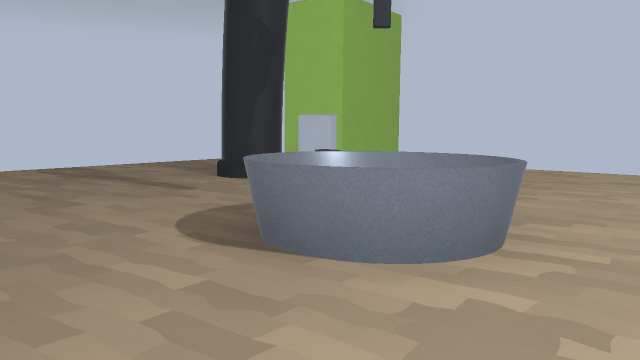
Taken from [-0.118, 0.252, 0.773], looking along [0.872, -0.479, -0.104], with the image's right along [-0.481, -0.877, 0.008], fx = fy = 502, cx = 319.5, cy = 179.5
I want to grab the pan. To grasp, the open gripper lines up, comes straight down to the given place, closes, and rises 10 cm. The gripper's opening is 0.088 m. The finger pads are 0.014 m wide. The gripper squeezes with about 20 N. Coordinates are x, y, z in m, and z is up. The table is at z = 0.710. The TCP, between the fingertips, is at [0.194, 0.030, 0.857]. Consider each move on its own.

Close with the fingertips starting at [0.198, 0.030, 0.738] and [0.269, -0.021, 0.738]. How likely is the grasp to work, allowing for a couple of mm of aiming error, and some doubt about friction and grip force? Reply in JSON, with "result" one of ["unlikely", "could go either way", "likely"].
{"result": "unlikely"}

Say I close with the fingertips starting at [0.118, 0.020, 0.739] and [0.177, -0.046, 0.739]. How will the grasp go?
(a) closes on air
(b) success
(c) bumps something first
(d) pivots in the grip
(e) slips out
d
